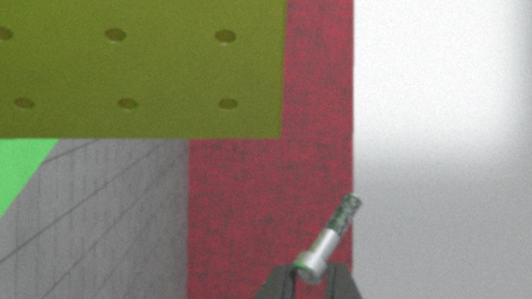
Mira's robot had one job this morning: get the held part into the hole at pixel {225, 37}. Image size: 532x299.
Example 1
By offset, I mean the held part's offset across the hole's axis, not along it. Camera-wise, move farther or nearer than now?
Nearer
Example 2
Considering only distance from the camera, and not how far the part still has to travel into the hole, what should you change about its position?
Move it closer to the camera
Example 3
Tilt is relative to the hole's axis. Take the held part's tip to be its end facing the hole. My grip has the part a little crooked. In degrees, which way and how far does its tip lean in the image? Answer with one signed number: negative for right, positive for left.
-32°
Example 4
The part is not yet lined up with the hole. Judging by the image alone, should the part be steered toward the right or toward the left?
Toward the left
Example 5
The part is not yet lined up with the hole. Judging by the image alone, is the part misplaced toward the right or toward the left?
Toward the right
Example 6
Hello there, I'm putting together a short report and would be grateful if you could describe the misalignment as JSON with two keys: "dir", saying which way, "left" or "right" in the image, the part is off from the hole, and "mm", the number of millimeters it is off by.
{"dir": "right", "mm": 26.4}
